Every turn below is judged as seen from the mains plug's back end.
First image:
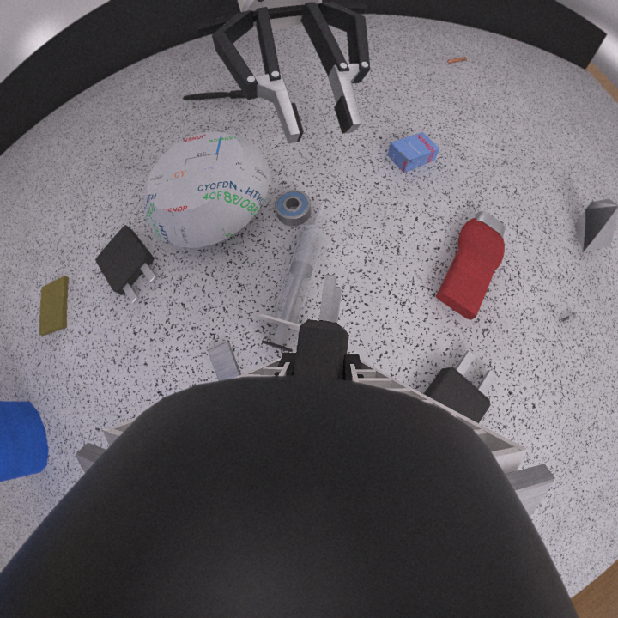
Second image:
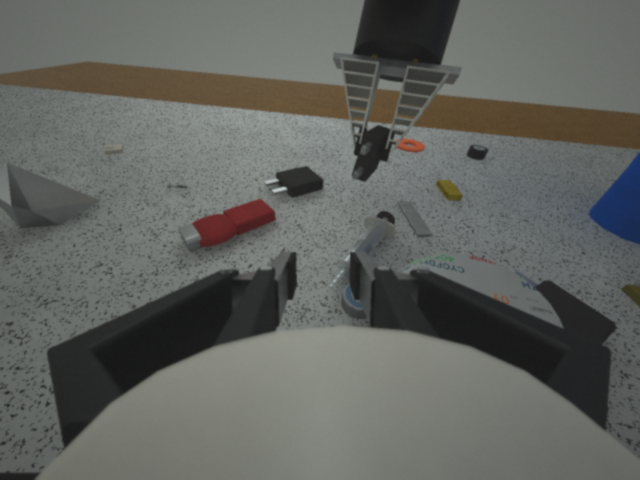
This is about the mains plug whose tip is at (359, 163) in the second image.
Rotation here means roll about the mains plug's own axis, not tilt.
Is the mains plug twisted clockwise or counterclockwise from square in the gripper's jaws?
Counterclockwise
